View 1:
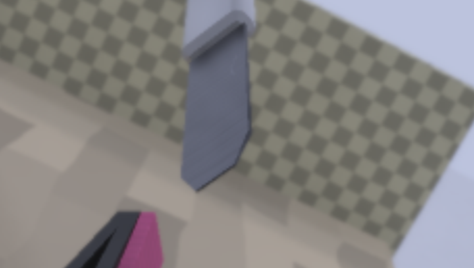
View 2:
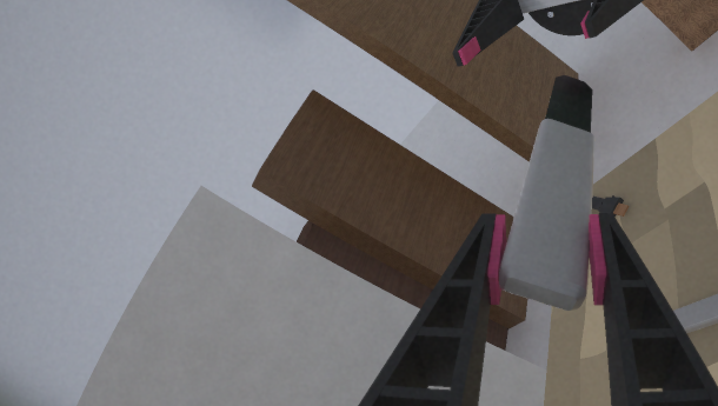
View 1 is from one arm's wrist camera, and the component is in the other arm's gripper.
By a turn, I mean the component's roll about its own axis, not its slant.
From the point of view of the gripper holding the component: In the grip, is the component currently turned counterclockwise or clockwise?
Clockwise
